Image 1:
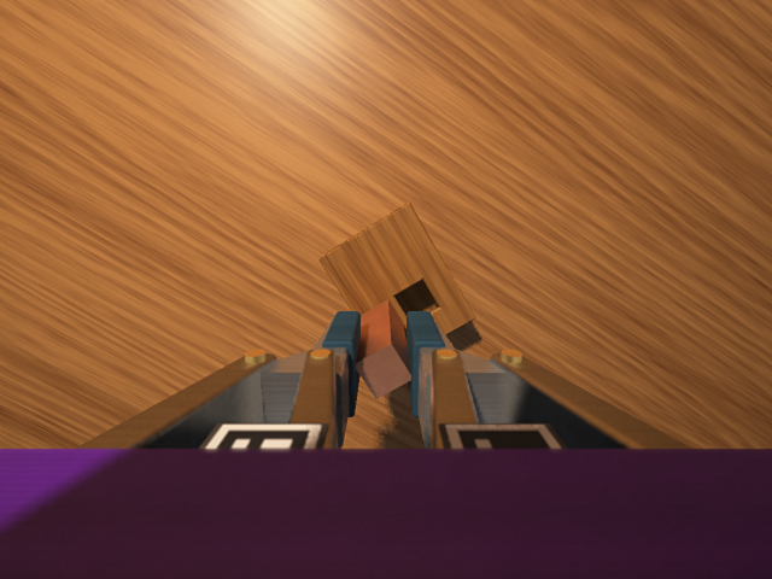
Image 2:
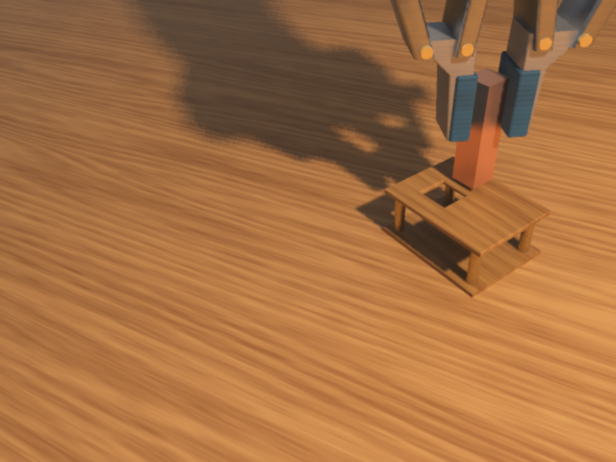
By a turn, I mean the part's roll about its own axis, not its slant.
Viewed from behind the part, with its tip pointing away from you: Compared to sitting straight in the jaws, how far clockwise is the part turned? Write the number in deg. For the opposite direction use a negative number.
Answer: -31
